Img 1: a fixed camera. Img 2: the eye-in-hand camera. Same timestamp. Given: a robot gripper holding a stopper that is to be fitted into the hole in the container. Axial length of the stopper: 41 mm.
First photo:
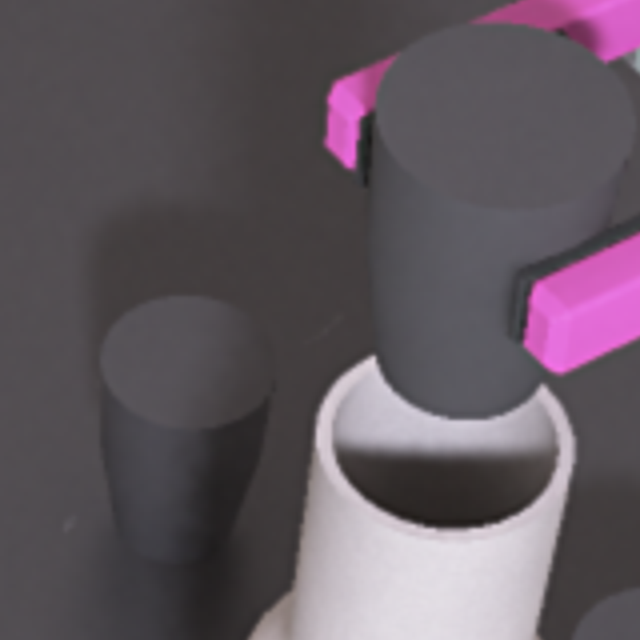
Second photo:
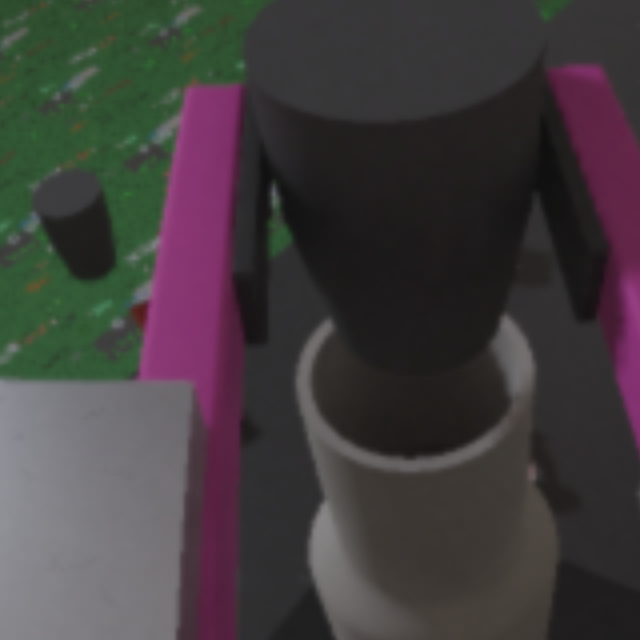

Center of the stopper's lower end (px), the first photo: (461, 355)
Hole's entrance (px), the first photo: (445, 441)
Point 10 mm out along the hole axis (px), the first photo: (454, 388)
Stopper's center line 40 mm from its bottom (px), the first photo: (504, 119)
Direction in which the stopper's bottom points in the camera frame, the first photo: [-0.02, 0.55, 0.84]
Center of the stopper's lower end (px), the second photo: (418, 309)
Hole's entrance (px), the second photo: (414, 371)
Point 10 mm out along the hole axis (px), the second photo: (409, 325)
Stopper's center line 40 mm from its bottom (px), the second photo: (393, 36)
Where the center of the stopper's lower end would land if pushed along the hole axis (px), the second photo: (424, 377)
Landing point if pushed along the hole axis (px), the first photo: (447, 431)
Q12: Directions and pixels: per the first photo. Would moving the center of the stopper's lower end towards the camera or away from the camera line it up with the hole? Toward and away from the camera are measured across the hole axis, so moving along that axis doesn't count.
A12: Towards
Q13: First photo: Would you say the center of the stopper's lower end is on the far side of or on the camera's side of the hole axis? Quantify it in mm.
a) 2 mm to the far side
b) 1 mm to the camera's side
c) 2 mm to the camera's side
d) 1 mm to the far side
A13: a
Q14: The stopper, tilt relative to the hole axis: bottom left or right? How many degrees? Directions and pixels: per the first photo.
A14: 0.0°
